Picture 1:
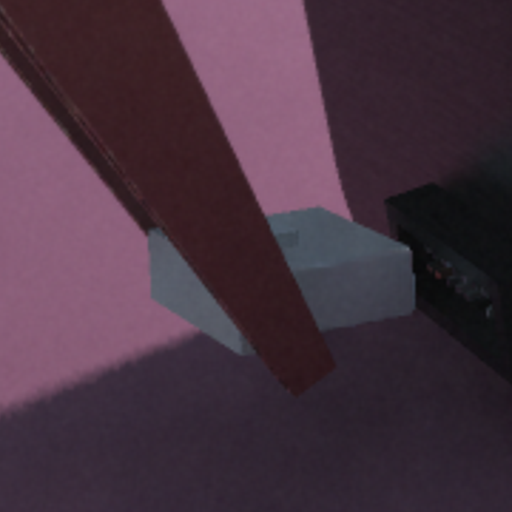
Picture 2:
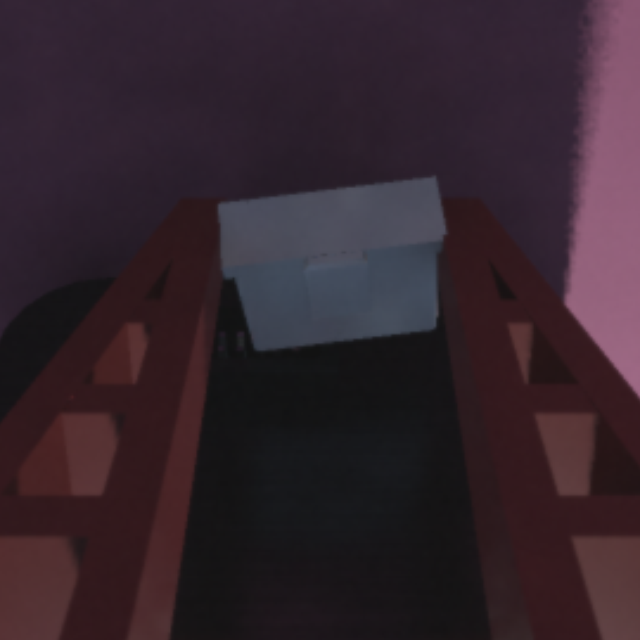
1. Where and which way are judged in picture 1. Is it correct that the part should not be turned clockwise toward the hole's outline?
No

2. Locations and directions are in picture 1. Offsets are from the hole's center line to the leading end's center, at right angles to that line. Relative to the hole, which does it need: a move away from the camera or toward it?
toward

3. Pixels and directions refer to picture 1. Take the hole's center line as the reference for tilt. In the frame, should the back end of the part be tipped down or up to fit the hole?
down

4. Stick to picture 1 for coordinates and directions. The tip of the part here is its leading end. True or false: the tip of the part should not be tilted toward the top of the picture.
False

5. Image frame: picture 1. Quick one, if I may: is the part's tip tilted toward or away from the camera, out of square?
Away

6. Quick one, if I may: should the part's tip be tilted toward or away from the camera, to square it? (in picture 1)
Toward

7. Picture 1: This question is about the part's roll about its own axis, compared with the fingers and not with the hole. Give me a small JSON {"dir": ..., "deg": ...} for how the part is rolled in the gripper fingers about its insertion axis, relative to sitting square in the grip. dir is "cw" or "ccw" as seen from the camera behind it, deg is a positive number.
{"dir": "ccw", "deg": 6}

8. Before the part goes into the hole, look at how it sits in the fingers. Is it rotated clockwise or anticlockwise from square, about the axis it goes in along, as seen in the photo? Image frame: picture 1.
It's rotated anticlockwise from square.

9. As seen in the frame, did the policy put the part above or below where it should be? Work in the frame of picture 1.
Above

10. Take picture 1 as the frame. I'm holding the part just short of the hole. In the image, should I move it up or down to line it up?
down
